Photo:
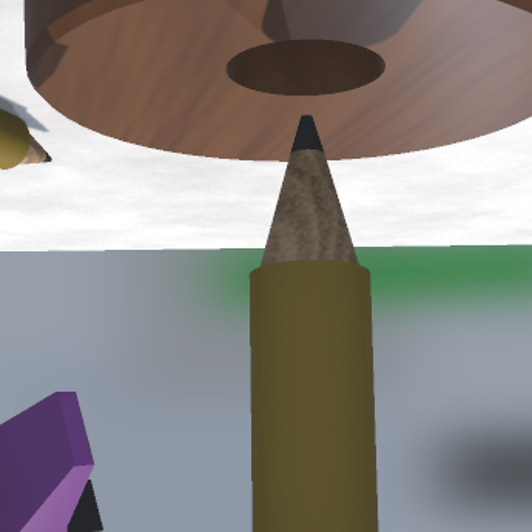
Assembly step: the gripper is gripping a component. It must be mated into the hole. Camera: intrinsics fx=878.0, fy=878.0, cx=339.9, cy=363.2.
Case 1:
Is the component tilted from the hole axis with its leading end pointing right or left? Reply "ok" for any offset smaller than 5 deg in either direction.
ok
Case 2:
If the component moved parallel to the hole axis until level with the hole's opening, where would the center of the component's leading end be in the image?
(305, 74)
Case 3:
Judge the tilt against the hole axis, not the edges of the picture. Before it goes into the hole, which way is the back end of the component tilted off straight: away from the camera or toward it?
The back end is tilted 7° toward the camera.
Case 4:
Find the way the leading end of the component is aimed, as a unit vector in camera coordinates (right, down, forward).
[-0.03, -0.99, 0.14]
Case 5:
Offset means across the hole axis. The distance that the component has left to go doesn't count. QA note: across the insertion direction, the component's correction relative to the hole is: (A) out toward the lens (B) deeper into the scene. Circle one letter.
A
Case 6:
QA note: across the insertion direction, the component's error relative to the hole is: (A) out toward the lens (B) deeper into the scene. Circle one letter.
B
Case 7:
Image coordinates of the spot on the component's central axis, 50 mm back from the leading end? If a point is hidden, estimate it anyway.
(313, 432)
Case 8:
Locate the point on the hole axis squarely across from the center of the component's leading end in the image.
(307, 113)
